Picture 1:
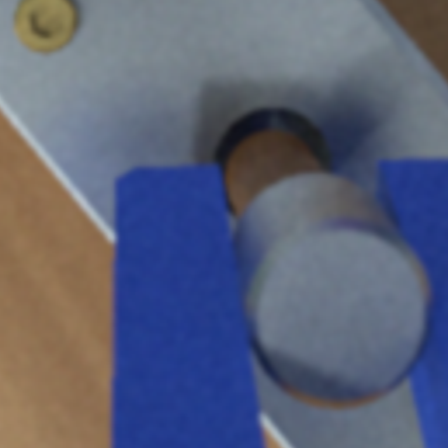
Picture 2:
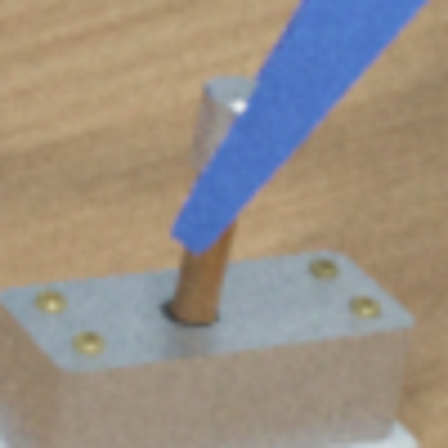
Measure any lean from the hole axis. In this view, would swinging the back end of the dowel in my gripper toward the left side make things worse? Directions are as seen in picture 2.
No
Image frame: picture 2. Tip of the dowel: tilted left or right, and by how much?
Left by 3°
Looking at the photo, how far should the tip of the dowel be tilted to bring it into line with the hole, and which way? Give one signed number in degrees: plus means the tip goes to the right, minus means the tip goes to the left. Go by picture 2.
3°
